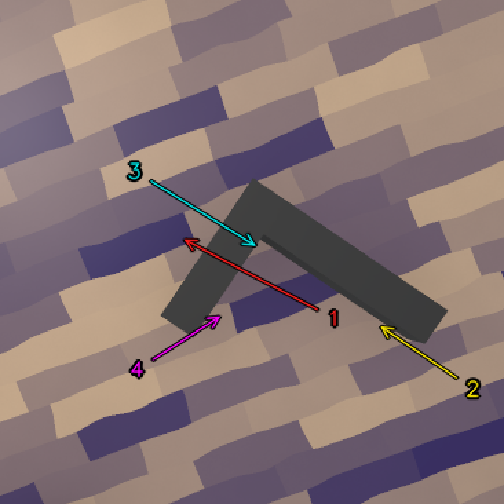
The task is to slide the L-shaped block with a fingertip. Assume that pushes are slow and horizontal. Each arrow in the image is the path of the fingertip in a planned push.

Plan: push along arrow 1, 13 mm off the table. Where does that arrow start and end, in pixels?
From [317, 309] to [185, 240]

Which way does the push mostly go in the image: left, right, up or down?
left

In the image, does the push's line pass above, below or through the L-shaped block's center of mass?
Below it

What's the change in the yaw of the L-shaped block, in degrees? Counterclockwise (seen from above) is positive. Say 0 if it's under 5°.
-10
